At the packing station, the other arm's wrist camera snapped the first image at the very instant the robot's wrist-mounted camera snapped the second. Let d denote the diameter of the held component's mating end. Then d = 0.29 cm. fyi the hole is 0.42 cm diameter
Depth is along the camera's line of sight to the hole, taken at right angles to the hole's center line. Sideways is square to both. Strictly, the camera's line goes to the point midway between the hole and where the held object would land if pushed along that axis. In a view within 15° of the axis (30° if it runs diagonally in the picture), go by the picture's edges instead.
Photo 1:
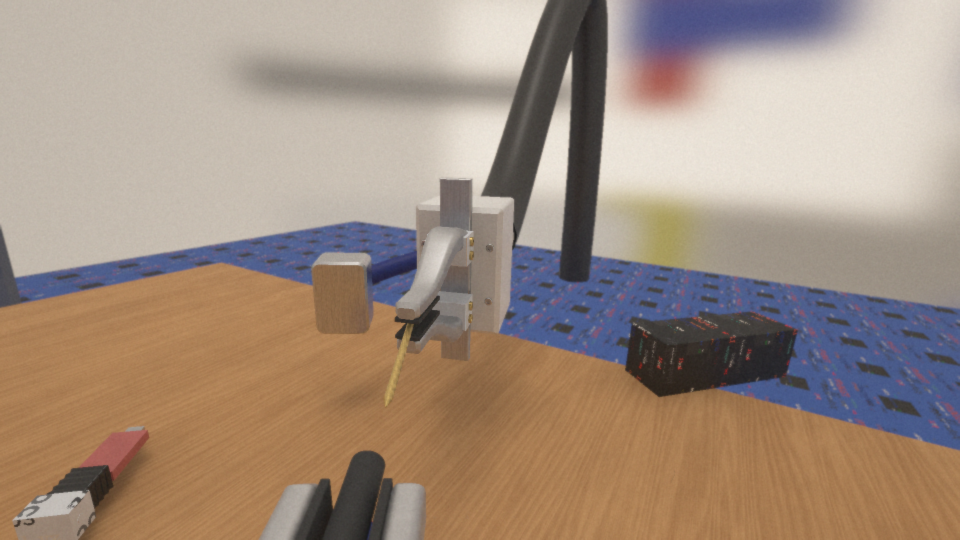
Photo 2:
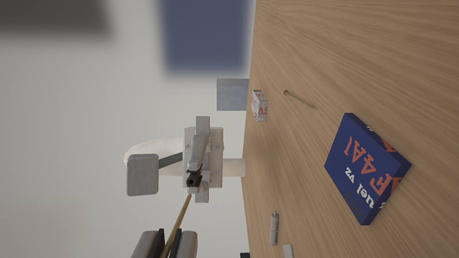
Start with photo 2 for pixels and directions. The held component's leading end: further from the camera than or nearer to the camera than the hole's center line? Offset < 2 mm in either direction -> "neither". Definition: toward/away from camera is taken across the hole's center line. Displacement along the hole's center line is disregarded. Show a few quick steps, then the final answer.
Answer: Photo 2: tip at (190, 193), hole at (190, 182)
Photo 1: tip at (385, 407), hole at (367, 464)
Let g be the gap along the axis, d the offset away from photo 2's camera, and s the offset to the right in photo 2
s ≈ 3.5 mm
In photo 2 it looks 7.1 mm out along the axis: 0.34 g + 0.94 d - 0.03 s = 7.1
In photo 1 it looks 16.3 mm out along the axis: 0.68 g + 0.47 d - 0.56 s = 16.3
Solving: g = 28.7 mm, d = -2.7 mm
So: nearer
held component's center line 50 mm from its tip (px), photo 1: (407, 335)
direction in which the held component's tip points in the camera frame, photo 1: [0.03, 0.29, -0.96]
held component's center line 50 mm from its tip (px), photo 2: (174, 233)
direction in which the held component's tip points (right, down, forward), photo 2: [-0.03, -0.06, 1.00]
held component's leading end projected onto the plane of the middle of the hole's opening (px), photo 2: (195, 180)
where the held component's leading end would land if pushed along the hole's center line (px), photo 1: (363, 479)
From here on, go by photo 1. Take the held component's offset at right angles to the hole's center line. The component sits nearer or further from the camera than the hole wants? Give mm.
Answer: Further, 4.5 mm.
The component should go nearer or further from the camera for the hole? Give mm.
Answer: Nearer, 4.5 mm.
